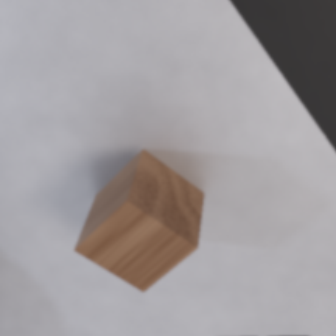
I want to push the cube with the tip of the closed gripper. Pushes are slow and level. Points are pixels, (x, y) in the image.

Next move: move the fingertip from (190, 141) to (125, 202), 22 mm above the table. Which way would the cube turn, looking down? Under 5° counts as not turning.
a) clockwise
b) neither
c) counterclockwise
c
